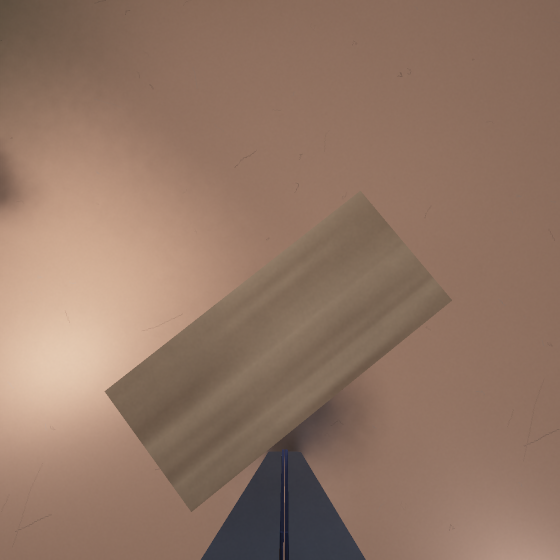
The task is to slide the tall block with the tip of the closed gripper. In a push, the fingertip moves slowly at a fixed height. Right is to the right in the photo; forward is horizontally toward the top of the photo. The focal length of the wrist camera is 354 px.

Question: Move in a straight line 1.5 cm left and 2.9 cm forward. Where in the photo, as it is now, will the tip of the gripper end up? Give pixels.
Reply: (244, 377)

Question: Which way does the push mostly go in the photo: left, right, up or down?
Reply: up

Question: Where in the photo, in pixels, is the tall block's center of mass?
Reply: (281, 334)

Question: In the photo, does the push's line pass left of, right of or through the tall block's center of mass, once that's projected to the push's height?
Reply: Left of it

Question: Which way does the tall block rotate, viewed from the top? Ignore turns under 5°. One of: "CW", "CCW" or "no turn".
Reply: CW
